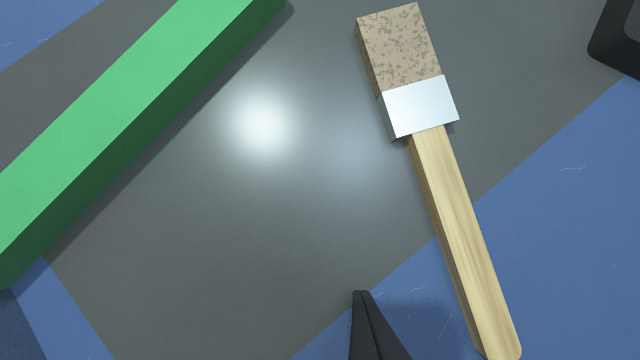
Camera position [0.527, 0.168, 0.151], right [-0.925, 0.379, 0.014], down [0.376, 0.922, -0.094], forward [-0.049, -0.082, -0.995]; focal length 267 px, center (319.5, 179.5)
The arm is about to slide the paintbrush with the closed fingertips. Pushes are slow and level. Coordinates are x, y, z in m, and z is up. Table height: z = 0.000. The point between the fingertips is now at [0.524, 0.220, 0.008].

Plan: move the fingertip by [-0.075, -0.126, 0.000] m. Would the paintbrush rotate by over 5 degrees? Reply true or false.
true

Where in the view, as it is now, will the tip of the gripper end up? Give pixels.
[394, 32]

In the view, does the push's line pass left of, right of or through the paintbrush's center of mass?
Left of it
